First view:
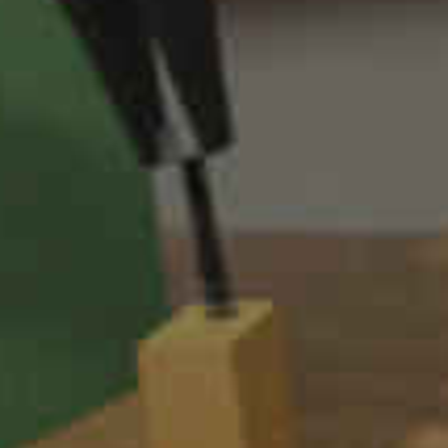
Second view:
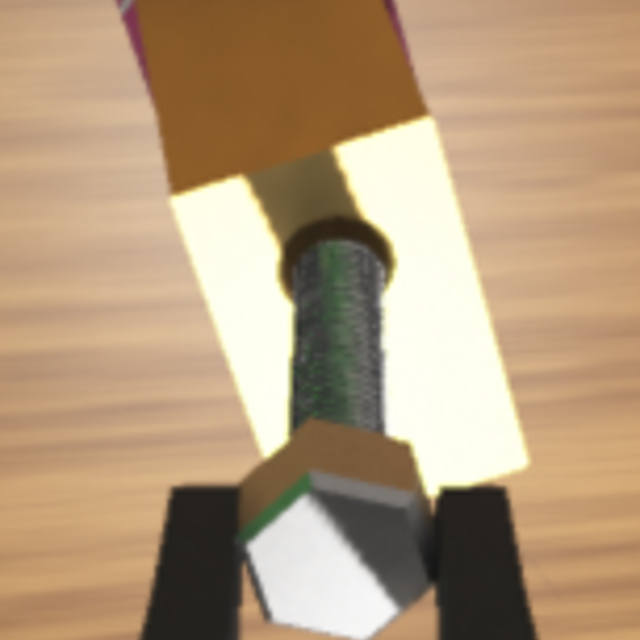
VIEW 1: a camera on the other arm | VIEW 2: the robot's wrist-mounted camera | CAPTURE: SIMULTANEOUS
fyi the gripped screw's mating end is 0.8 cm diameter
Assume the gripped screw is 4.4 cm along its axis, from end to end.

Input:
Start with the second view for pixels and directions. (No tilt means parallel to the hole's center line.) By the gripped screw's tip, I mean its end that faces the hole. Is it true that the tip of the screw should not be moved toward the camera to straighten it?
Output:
No
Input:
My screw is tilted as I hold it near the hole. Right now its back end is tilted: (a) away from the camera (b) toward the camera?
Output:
b
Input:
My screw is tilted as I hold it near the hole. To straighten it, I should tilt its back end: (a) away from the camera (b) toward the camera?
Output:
a
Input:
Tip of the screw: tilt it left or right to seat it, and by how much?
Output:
Left by 7°
